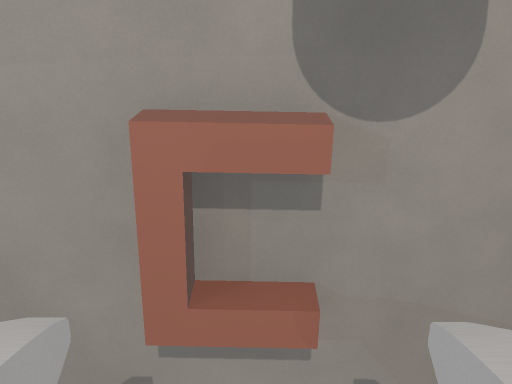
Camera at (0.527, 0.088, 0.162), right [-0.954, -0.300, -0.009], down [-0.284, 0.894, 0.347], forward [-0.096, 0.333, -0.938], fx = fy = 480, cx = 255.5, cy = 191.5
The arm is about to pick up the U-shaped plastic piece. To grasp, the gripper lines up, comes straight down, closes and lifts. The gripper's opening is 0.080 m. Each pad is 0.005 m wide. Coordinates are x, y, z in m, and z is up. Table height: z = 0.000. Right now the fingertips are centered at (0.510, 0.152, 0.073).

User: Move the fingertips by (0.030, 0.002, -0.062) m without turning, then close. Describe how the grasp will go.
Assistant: It's held firmly, and lifts cleanly.

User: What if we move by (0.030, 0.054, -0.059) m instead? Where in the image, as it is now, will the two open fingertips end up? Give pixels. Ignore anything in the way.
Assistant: (23, 327) and (239, 329)
